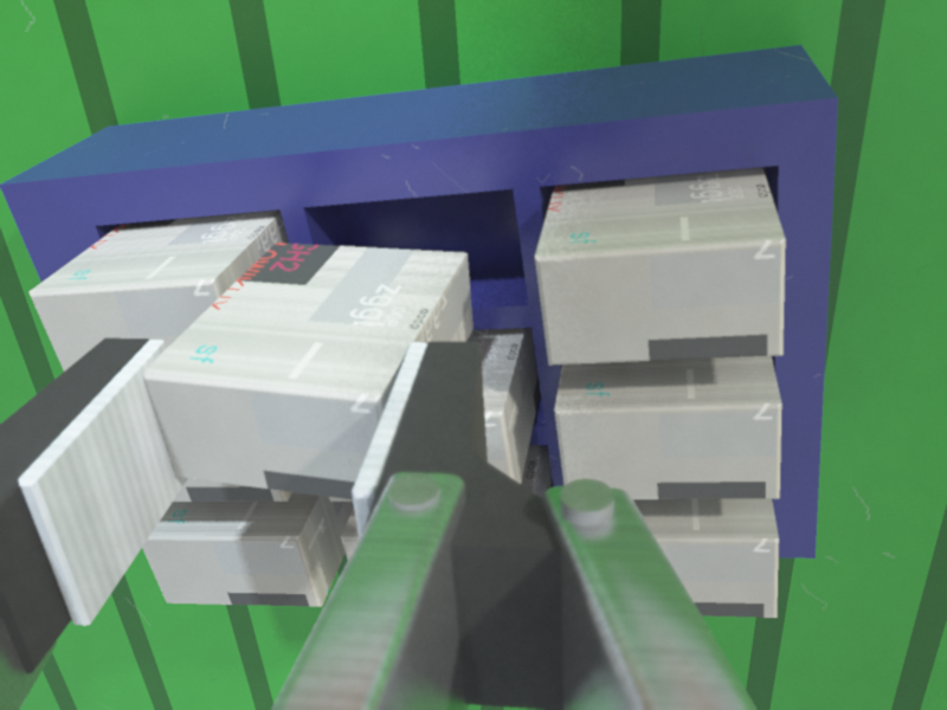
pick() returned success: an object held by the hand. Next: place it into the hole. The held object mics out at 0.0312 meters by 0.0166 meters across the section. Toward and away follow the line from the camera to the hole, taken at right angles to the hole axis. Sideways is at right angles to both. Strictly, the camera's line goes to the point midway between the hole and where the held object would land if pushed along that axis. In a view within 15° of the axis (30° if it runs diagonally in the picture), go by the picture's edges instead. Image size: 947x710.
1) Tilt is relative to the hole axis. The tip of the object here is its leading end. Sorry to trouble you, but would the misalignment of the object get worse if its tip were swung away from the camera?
No
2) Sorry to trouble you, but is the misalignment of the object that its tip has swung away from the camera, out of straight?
No
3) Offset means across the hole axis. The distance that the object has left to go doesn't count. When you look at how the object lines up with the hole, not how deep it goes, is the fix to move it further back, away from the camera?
No
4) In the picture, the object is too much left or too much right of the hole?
Too much left
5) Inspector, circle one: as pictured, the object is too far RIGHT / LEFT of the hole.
Left
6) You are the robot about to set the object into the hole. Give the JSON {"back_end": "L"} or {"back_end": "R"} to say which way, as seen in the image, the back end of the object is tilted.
{"back_end": "L"}
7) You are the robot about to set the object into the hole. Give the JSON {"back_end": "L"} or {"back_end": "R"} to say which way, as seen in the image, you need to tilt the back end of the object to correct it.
{"back_end": "R"}
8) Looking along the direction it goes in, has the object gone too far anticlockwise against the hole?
No
